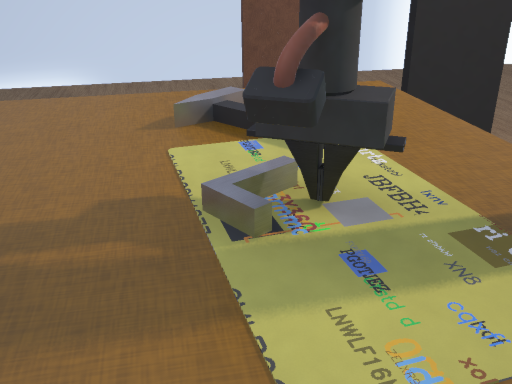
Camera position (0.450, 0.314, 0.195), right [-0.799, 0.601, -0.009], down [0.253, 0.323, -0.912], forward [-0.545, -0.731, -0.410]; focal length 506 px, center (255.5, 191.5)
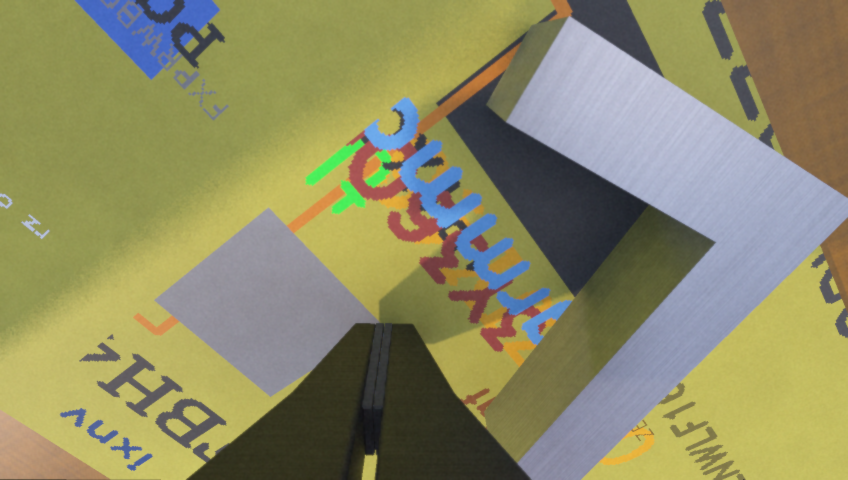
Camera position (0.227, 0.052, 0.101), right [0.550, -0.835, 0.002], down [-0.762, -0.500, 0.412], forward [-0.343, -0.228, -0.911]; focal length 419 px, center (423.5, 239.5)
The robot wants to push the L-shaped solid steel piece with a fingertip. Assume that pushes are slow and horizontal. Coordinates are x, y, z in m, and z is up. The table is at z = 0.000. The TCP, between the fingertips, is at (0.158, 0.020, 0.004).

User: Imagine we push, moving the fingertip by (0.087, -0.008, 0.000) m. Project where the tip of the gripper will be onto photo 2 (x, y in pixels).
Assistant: (622, 88)

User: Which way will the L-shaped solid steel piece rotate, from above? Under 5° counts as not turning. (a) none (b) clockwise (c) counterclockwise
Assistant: b

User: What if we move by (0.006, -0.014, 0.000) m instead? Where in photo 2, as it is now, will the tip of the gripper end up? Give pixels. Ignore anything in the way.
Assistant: (437, 352)
